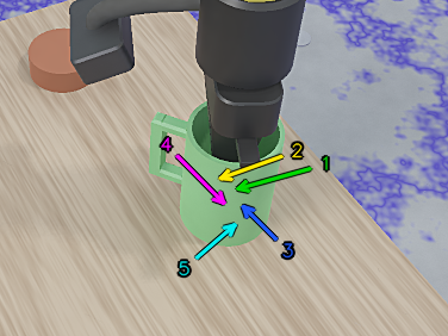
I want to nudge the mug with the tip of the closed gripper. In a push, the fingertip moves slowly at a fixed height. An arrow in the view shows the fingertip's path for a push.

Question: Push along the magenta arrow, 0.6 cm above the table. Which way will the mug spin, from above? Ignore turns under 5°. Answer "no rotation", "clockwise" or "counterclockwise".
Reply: clockwise
